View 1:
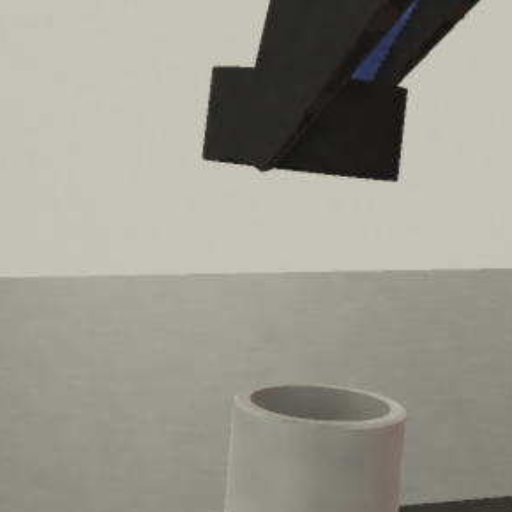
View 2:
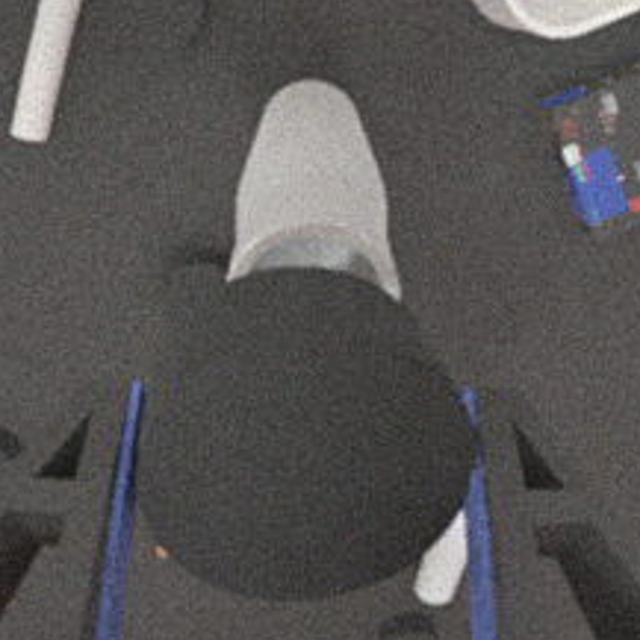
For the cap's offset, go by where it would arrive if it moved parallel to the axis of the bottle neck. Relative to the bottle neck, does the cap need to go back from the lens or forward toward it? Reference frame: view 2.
Back from the lens, 5.7 mm.
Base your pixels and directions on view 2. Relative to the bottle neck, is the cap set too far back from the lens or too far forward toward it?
Too far forward toward the lens, 5.7 mm.
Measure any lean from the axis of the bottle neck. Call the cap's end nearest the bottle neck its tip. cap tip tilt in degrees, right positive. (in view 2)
-7.9
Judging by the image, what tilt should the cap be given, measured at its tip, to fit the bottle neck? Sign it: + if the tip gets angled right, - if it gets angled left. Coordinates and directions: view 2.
7.9°
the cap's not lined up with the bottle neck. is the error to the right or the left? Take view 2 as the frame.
to the left
